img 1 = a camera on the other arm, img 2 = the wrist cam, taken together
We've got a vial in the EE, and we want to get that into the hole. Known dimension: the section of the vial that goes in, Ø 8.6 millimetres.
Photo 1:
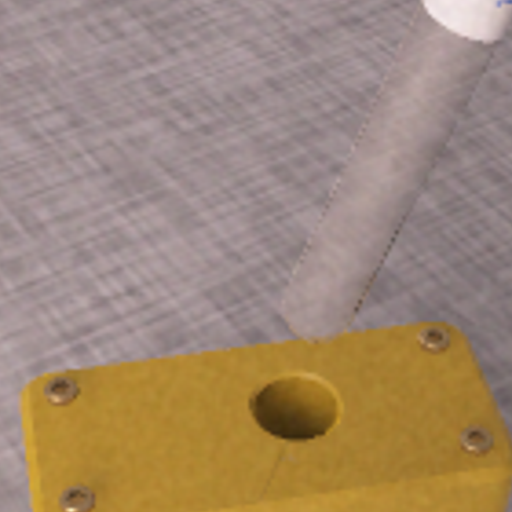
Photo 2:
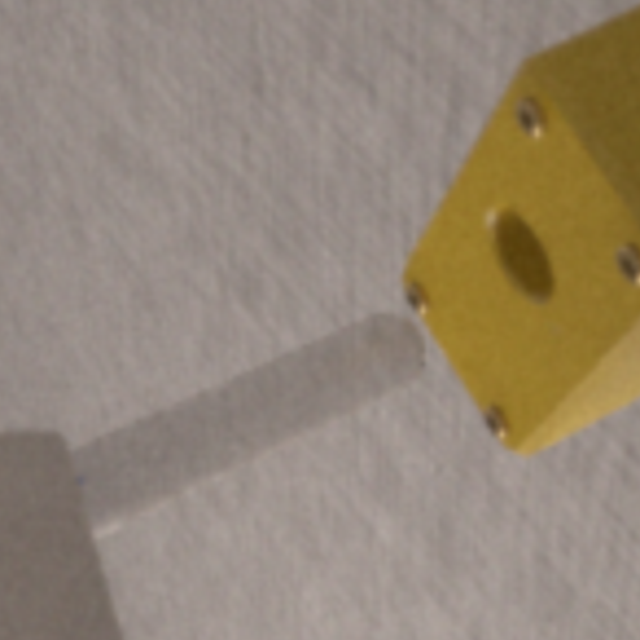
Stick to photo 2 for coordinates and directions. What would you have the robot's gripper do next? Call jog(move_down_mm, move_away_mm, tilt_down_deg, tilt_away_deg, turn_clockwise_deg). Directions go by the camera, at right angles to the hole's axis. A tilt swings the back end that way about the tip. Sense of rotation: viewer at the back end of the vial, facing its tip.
jog(-3.0, 0.6, 2, 18, 0)
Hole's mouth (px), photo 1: [296, 405]
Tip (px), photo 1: [306, 331]
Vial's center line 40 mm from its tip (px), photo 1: [448, 46]
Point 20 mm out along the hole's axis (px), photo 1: [301, 290]
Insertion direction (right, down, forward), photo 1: [-0.03, 0.66, 0.75]
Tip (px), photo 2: [412, 340]
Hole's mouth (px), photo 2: [519, 255]
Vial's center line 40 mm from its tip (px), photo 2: [128, 473]
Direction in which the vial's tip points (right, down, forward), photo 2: [0.80, -0.29, 0.52]
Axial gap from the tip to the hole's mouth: 16 mm
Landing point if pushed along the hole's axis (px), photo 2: [534, 278]
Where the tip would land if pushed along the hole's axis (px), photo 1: [301, 422]
